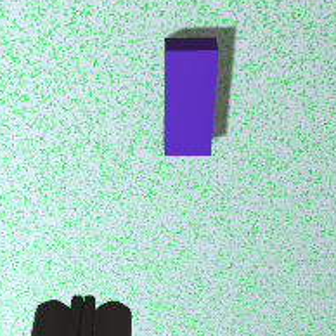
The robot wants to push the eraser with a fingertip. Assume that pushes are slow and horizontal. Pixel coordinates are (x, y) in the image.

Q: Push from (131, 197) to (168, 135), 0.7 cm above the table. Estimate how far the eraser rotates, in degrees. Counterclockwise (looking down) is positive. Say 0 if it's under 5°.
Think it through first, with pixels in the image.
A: In the image, it goes mostly up.
The center of mass is at (188, 99).
The push's line passes through the center of mass.
Pushing up, through the center of mass, slides it with almost no turn.
Answer: 0
